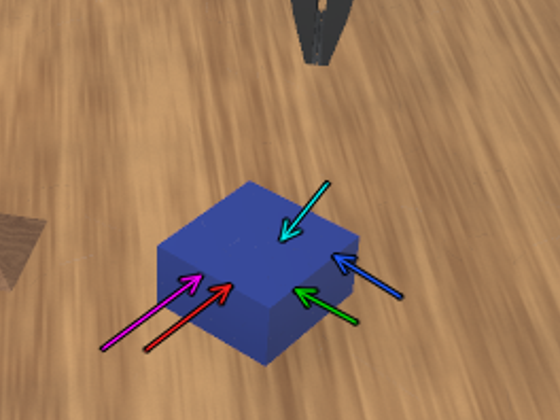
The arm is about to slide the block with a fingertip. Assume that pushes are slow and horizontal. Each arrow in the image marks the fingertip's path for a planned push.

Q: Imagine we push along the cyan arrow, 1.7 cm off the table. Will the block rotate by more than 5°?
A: No.
